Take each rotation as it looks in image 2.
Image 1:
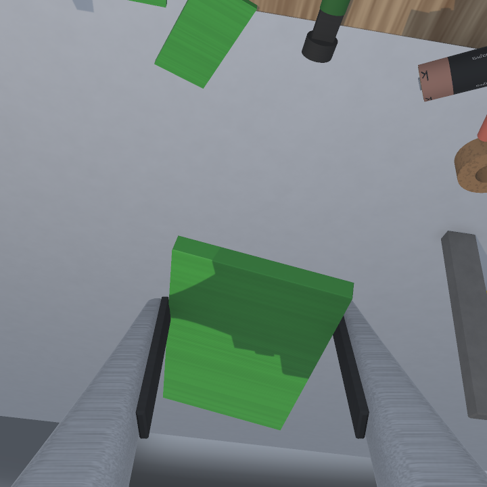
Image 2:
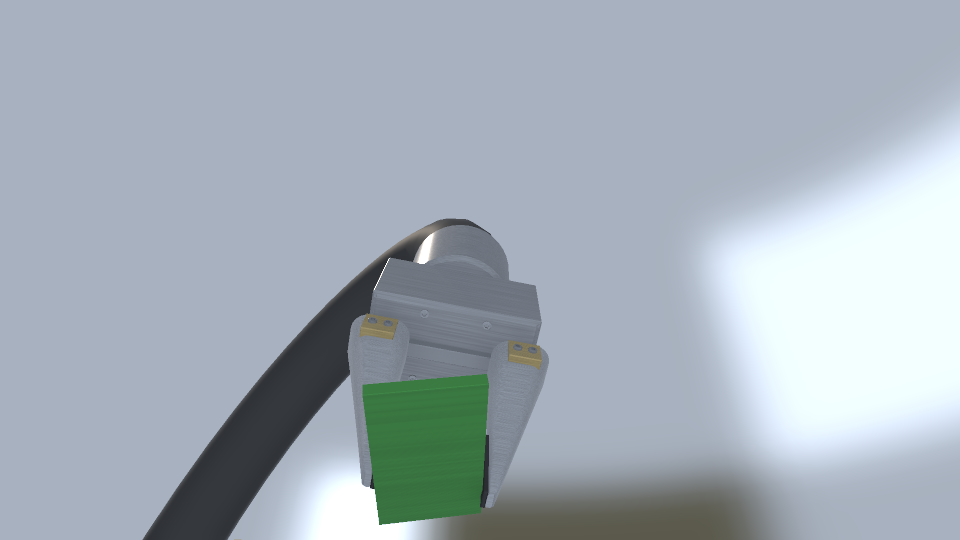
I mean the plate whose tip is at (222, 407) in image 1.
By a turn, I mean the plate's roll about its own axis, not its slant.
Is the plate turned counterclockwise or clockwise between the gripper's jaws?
counterclockwise
